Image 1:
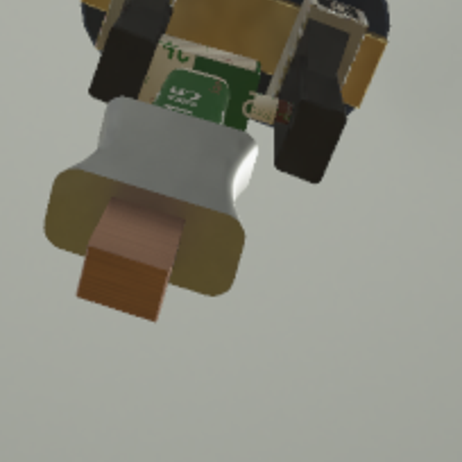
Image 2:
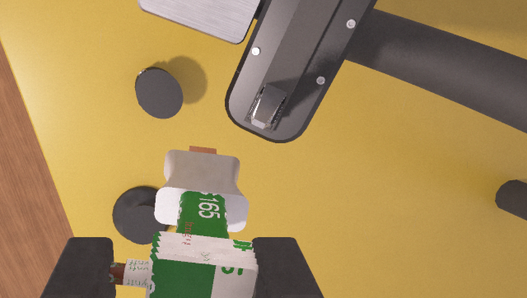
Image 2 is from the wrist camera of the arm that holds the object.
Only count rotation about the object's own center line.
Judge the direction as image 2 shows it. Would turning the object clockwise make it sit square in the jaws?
no
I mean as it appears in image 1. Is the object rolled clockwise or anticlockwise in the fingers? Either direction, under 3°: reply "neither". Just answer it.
anticlockwise
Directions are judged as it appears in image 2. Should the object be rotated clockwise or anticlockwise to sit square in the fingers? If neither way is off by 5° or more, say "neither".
anticlockwise
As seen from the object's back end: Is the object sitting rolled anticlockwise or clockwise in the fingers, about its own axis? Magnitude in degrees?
6° clockwise
